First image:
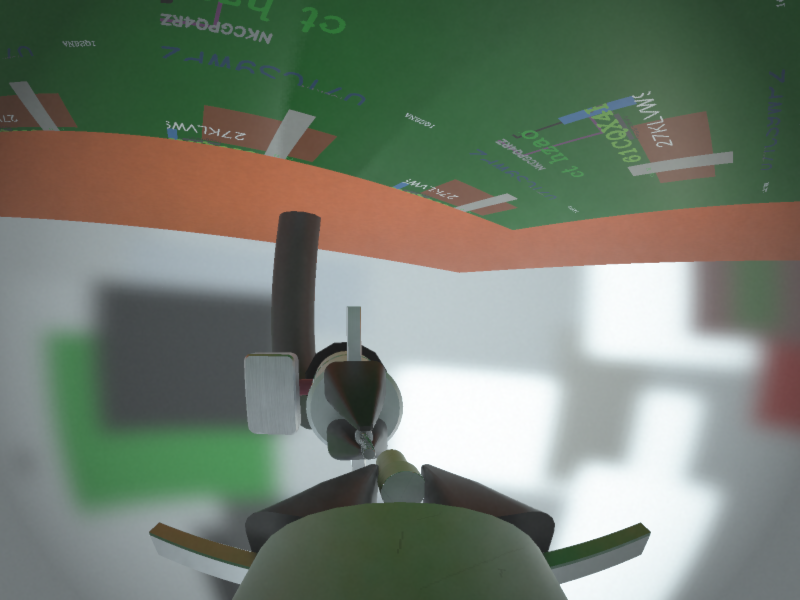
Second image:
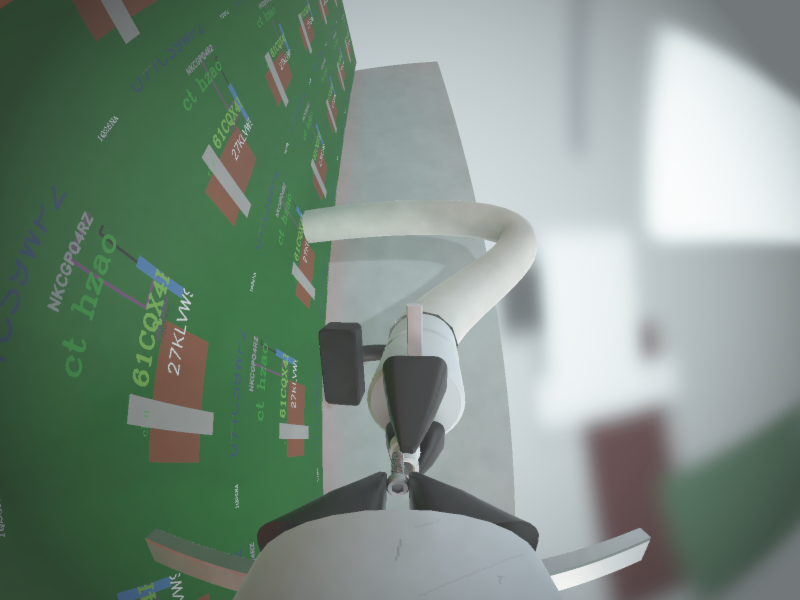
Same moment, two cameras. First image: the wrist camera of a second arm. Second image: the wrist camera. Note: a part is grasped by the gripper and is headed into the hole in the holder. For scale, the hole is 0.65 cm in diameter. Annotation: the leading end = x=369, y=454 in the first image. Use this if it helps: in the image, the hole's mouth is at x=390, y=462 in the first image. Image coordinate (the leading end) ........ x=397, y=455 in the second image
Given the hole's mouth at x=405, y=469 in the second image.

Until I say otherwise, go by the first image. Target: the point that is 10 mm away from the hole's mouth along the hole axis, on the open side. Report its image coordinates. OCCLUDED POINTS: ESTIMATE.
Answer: x=386, y=453
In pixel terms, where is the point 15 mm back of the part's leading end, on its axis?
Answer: x=365, y=441
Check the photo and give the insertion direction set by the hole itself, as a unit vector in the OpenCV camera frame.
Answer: [0.19, -0.11, -0.97]
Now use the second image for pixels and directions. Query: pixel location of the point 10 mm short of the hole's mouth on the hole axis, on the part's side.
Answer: x=406, y=481
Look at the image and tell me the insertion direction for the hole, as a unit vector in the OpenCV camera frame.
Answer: [-0.01, 0.01, 1.00]
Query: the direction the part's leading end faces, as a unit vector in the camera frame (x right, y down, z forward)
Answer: [-0.01, 0.01, 1.00]
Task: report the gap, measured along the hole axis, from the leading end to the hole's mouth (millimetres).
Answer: 2.2
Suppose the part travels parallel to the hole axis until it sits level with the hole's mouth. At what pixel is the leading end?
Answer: x=397, y=453
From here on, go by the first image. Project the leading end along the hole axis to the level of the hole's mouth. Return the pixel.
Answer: x=369, y=456
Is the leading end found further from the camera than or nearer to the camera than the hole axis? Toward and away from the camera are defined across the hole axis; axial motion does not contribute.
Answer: Nearer
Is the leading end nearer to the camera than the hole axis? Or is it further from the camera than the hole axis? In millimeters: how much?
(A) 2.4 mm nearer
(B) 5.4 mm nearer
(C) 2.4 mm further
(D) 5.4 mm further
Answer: B
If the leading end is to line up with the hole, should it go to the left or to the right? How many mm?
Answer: 6.5 mm right
